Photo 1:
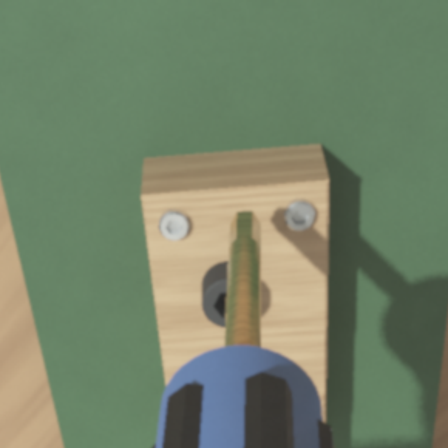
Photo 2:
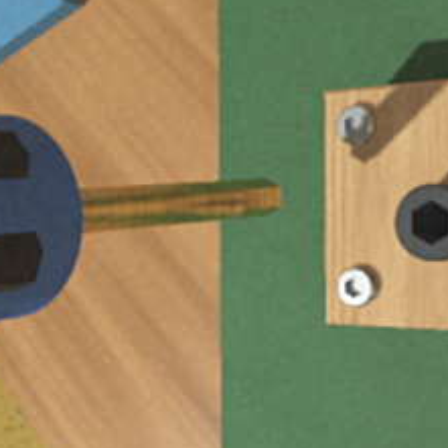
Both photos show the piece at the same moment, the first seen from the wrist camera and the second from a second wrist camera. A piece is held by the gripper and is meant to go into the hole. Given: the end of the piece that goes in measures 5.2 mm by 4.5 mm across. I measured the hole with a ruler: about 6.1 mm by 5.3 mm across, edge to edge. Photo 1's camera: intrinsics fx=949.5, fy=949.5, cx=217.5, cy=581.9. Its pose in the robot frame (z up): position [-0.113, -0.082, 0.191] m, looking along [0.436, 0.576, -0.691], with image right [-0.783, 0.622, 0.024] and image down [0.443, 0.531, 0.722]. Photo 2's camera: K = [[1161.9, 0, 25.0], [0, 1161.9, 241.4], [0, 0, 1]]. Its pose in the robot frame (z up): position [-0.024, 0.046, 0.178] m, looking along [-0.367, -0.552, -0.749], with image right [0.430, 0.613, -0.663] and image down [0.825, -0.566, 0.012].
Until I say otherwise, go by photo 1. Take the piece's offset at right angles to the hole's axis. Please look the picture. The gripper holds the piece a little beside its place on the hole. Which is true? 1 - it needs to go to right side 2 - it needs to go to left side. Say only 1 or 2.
2
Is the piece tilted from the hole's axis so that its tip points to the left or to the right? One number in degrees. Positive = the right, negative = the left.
+3
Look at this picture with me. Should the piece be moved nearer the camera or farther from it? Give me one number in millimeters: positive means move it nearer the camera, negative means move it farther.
-19.6 mm
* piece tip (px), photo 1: [245, 223]
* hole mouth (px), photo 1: [229, 305]
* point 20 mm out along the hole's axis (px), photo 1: [232, 364]
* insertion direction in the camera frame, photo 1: [-0.02, -0.72, 0.69]
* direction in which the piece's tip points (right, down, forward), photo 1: [0.03, -0.73, 0.69]
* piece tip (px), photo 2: [267, 197]
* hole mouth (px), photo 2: [430, 222]
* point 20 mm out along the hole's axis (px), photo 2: [363, 222]
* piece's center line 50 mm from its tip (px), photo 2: [28, 214]
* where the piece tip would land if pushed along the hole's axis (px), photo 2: [295, 198]
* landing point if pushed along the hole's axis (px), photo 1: [243, 202]
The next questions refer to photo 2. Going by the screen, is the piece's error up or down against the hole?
The error is up on the screen.
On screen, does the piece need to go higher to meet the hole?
No
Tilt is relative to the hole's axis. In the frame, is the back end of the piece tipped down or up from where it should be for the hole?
down
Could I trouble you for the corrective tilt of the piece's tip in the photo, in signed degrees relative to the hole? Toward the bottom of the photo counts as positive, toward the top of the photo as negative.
+3°
